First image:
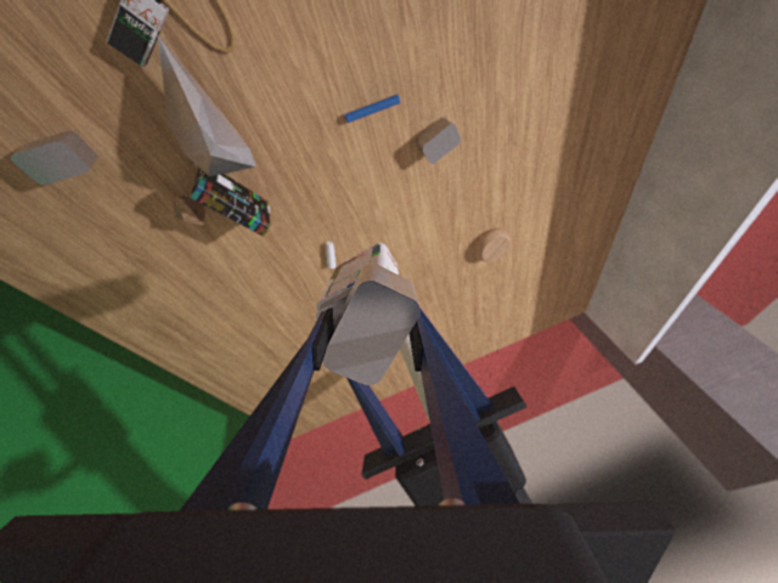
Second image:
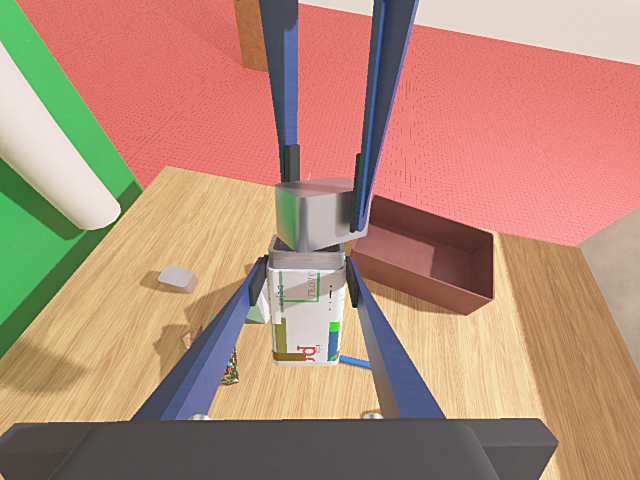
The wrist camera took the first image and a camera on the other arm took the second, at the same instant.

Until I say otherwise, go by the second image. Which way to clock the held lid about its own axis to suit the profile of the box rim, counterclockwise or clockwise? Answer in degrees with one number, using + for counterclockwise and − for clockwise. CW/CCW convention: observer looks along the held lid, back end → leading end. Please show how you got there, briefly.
Across its leading end, its midline runs from (284, 243) to (355, 226)
Matched to the box rim, that would run from (280, 232) to (364, 235)
So it's rolled about 33° counterclockwise
=> -33
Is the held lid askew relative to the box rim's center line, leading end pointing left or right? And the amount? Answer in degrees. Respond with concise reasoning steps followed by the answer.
Leading end at (323, 233)
20 mm back along its center line: (324, 199)
If it were straight, that would be at (324, 199)
The difference has a component of 0.0 px left
At about 1.87 px/mm, that's 0.0 / 1.87 = 0.0 mm
Its back end leans asin(0.0 / 20) = 0° that way
=> 0 degrees
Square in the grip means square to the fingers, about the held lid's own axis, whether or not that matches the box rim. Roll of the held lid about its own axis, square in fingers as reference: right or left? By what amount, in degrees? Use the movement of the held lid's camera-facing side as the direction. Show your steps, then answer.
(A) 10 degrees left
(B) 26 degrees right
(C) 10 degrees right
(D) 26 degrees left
Across its leading end, its midline runs from (284, 243) to (355, 226)
Square in the fingers, that would run from (298, 250) to (341, 221)
So it's rolled about 26° left
=> D
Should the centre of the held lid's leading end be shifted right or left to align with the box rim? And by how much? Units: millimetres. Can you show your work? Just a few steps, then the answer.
Leading end at (323, 233), box rim at (307, 242)
Gap along the axis ≈ 6.1 mm
Pushed straight on, it lands at (322, 243)
Its miss has a component of 15.3 px right
Scale that way ≈ 1.73 px/mm
Offset = 15.3 / 1.73 = 8.8 mm
=> 8.8 mm left
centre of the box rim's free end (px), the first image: (358, 313)
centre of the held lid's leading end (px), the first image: (372, 311)
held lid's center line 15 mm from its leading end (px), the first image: (371, 323)
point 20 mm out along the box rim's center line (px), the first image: (354, 330)
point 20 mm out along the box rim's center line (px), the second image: (307, 209)
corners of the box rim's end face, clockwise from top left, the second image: (273, 233), (342, 235), (345, 253), (266, 251)
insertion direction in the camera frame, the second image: [-0.04, 0.89, 0.45]
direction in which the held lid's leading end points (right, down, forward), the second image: [-0.04, 0.89, 0.45]
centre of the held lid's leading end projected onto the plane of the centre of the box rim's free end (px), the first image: (372, 306)
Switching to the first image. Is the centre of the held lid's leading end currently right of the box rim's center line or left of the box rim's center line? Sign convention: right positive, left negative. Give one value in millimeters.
7.3
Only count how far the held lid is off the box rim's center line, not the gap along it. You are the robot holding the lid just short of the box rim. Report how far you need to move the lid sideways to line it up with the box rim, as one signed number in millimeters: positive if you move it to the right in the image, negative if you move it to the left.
-7.3 mm
